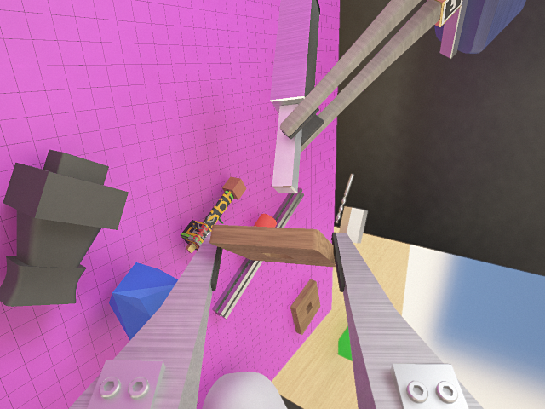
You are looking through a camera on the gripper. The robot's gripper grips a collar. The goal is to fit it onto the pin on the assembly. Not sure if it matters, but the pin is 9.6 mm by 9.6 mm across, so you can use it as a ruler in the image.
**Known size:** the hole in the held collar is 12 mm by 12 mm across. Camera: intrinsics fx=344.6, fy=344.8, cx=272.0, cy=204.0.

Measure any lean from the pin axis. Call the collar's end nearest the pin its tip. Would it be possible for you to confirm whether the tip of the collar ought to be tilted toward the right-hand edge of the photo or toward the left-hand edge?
It ought to be tilted toward the left-hand edge.
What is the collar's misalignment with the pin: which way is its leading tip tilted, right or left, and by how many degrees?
Right, 2.0 degrees
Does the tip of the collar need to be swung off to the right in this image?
No.
